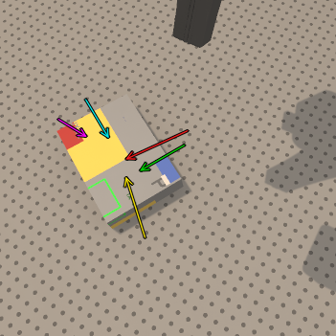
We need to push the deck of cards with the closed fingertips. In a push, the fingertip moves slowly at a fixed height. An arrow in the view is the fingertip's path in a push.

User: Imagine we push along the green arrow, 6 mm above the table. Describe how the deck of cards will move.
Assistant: It slides, and turns clockwise by about 15° (seen from above).
